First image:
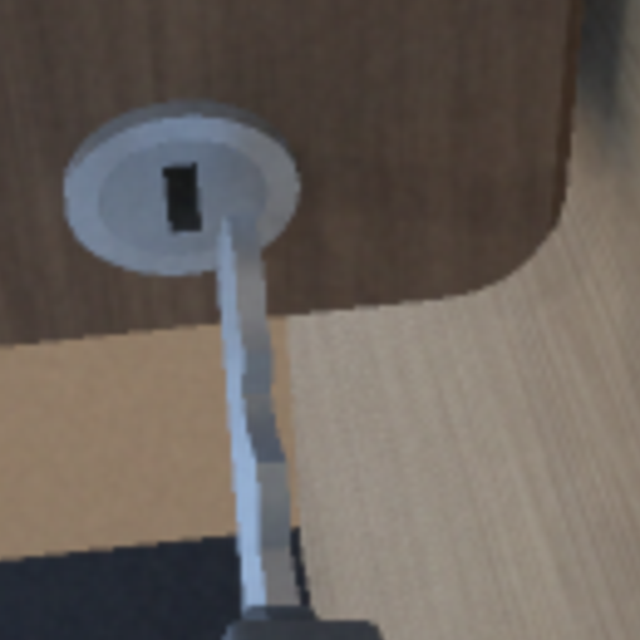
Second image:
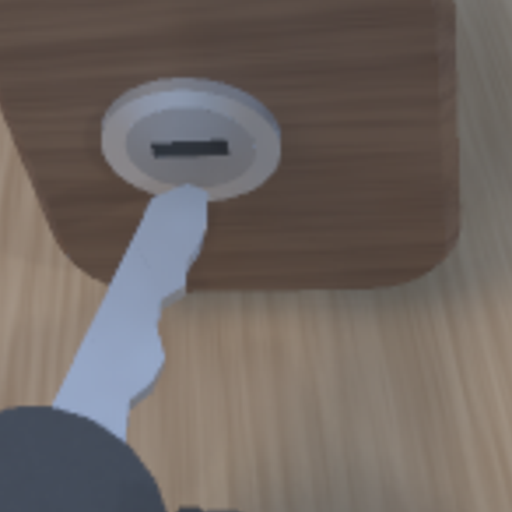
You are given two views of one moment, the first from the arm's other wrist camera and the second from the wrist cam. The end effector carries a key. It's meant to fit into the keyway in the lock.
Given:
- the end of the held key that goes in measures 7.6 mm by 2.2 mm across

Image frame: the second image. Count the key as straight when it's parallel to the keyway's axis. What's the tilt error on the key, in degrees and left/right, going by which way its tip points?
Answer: 19.2° right
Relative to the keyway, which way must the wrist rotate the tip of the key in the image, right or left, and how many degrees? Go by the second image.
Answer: Left, 19.2 degrees
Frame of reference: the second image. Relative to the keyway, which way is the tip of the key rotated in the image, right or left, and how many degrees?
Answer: Right, 19.2 degrees
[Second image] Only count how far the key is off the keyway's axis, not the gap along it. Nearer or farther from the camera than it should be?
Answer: farther
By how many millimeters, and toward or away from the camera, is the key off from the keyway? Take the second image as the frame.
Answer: 3.9 mm away from the camera.
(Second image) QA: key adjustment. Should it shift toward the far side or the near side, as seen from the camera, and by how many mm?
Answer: Near side, 3.9 mm
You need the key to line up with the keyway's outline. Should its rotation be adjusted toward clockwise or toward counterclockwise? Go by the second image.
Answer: It should be adjusted toward counterclockwise.
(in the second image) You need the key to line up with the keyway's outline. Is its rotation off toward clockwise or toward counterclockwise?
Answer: It's off toward clockwise.
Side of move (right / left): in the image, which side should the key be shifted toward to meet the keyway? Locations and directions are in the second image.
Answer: Left
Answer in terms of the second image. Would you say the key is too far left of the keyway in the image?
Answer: No
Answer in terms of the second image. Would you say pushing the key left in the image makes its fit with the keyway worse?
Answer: No
